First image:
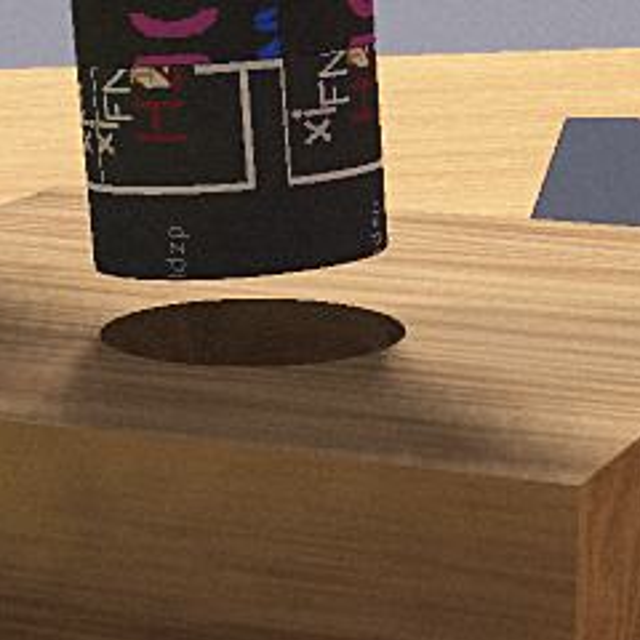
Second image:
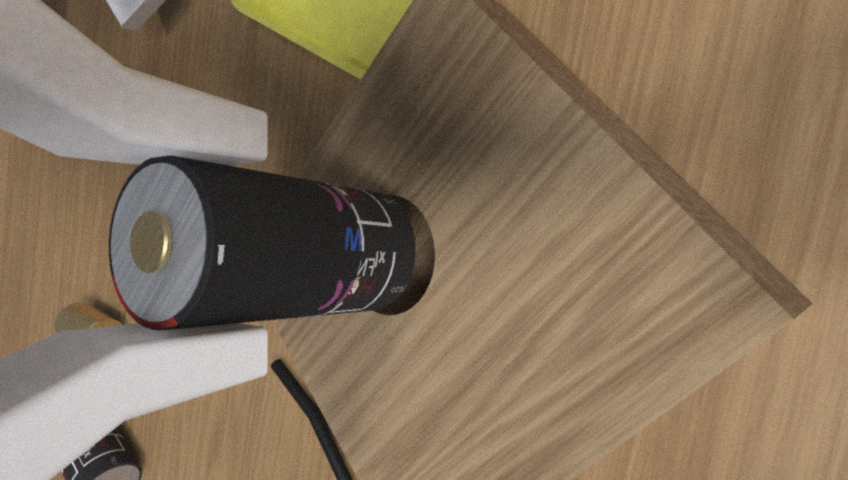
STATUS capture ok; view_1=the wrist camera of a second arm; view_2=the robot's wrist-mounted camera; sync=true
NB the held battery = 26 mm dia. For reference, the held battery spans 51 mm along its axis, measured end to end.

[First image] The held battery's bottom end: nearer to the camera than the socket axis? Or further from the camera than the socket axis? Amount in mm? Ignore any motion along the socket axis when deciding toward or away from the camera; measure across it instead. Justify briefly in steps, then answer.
The first image: tip at (241, 259), socket at (252, 330)
The second image: tip at (367, 250), socket at (386, 254)
Let g be the gap along the axis, d the offset away from the first image's camera, and s the offset to the right in the first image
s ≈ -0.9 mm
In the first image it looks 6.3 mm out along the axis: 0.97 g + 0.22 d = 6.3
In the second image it looks 4.2 mm out along the axis: 0.66 g - 0.69 d + 0.3 s = 4.2
Solving: g = 6.5 mm, d = -0.2 mm
Final answer: 0.2 mm nearer

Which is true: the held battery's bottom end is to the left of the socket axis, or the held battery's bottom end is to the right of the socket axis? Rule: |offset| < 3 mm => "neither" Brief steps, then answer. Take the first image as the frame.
Tip at (241, 259), socket at (252, 330)
Gap along the axis ≈ 6.5 mm
Pushed straight in, it lands at (242, 331)
Its miss has a component of 10.5 px to the left
Scale that way ≈ 11.21 px/mm
Offset = 10.5 / 11.21 = 0.9 mm
Final answer: neither

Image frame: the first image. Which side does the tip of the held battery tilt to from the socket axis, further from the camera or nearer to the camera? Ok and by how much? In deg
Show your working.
If it were straight, the held battery would be seen about 79° from end-on
It's seen about 82° from end-on
Its rear end leans 82 - 79 = 3° further from the camera, so its tip points nearer to the camera
Final answer: 3° nearer
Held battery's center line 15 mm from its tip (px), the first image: (228, 87)
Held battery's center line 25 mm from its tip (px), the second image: (281, 247)
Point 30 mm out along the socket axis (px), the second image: (280, 257)
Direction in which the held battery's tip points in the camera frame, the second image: [0.54, 0.04, 0.84]
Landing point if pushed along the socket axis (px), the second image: (387, 250)
